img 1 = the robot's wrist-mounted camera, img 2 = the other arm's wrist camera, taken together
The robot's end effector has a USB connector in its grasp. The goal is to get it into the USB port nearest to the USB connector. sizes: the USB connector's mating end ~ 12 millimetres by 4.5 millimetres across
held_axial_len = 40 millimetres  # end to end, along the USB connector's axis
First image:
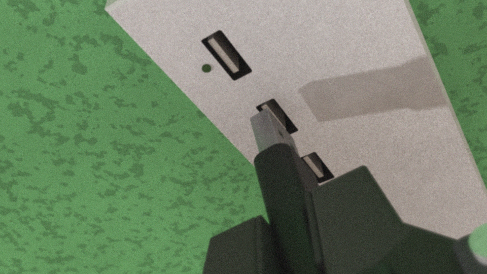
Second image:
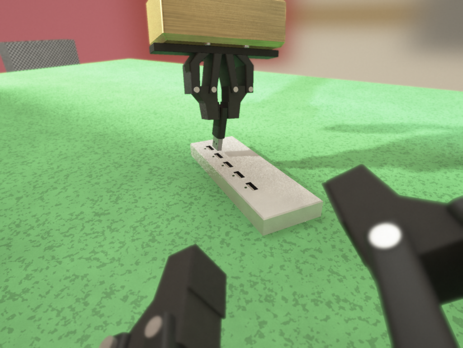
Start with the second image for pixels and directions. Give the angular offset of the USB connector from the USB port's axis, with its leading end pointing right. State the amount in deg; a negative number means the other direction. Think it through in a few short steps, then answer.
Leading end at (216, 148)
30 mm back along its center line: (220, 117)
If it were straight, that would be at (215, 117)
The difference has a component of 4.6 px right
At about 1.12 px/mm, that's 4.6 / 1.12 = 4.1 mm
Its tail end leans asin(4.1 / 30) = 8° that way, so its leading end points left
Answer: -8

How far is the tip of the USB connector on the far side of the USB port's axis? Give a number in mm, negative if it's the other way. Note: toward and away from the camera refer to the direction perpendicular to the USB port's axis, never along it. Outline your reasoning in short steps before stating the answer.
The second image: leading end at (216, 148), USB port at (218, 155)
The first image: leading end at (272, 128), USB port at (277, 119)
Let g be the gap along the axis, d the offset away from the second image's camera, and s the offset to the right in the second image
s ≈ -1.4 mm
In the second image it looks 6.9 mm out along the axis: 0.91 g + 0.41 d = 6.9
In the first image it looks 1.9 mm out along the axis: 0.69 g - 0.72 d - 0.01 s = 1.9
Solving: g = 6.1 mm, d = 3.2 mm
Answer: 3.2

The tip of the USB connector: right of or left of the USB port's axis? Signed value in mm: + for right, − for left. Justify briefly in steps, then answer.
Leading end at (216, 148), USB port at (218, 155)
Gap along the axis ≈ 6.1 mm
Pushed straight in, it lands at (216, 154)
Its miss has a component of 1.5 px left
Scale that way ≈ 1.05 px/mm
Offset = 1.5 / 1.05 = 1.4 mm
Answer: -1.4

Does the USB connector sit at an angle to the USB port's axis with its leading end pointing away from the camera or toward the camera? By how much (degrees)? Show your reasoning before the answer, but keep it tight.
If it were straight, the USB connector would be seen about 67° from end-on
It's seen about 69° from end-on
Its tail end leans 69 - 67 = 2° away from the camera, so its leading end points toward the camera
Answer: 2° toward

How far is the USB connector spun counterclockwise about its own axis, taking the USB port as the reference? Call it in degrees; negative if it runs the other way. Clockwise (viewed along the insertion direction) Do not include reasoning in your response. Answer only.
1

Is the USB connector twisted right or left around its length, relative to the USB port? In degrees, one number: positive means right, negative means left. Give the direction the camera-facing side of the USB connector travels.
1
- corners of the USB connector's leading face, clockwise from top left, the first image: (248, 117), (266, 106), (293, 138), (276, 148)
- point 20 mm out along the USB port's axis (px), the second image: (217, 135)
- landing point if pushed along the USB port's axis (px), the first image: (269, 109)

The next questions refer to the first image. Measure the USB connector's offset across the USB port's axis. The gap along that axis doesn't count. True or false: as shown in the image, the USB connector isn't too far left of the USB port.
False

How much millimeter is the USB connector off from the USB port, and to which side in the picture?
1.5 mm to the left
